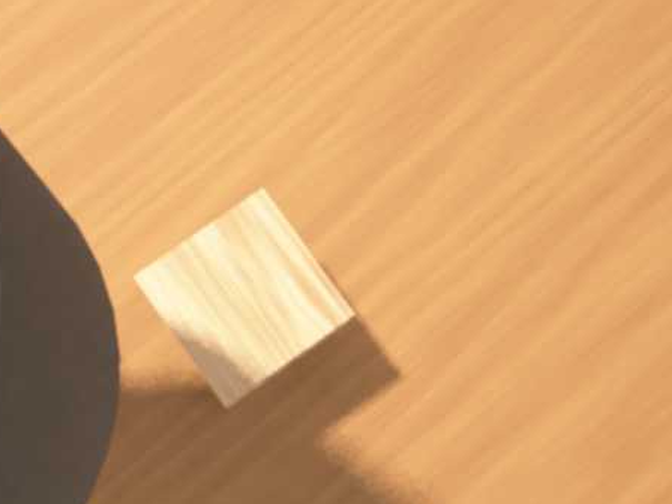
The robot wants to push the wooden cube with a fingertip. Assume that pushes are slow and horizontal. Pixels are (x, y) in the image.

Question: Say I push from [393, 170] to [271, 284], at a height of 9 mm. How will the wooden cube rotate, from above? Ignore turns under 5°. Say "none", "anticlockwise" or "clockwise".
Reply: none
